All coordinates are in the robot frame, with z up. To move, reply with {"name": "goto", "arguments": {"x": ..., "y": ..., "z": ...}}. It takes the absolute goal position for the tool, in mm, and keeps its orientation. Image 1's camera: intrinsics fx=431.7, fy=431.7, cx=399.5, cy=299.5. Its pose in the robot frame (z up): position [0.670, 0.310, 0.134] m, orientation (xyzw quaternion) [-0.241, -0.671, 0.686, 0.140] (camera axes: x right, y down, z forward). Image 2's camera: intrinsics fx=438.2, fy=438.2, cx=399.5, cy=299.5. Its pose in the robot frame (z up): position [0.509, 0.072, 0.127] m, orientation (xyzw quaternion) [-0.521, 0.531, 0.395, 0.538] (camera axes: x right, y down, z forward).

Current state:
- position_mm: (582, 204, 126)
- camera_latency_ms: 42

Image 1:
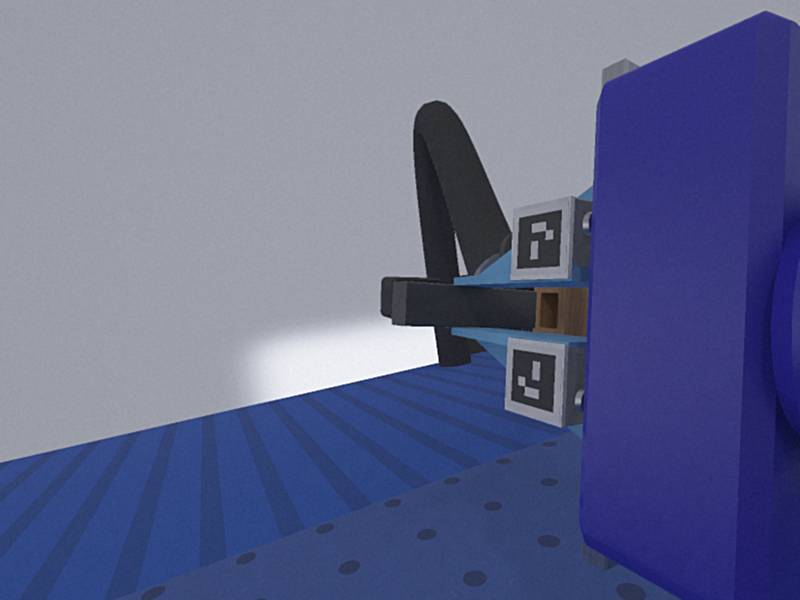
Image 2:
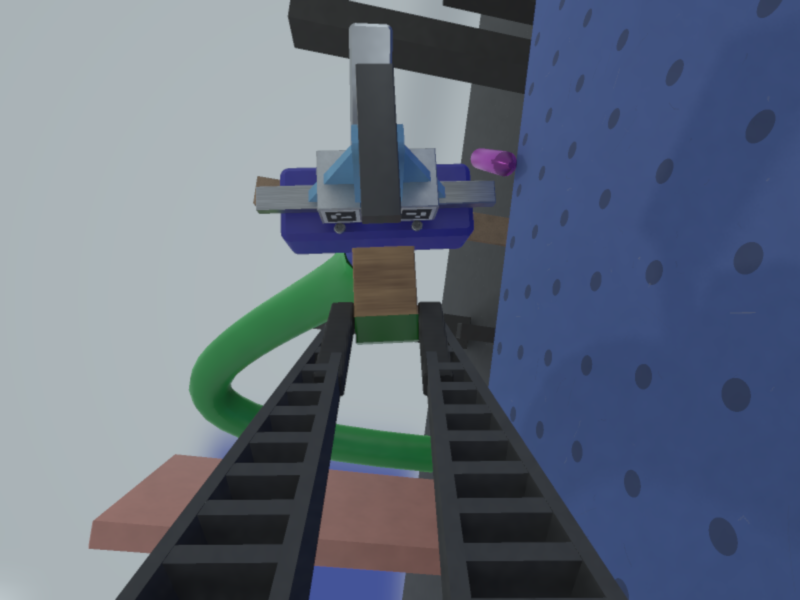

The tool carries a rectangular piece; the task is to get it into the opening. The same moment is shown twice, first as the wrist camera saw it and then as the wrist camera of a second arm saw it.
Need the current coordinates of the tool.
(582, 204, 126)

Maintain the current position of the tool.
{"name": "goto", "arguments": {"x": 582, "y": 204, "z": 126}}
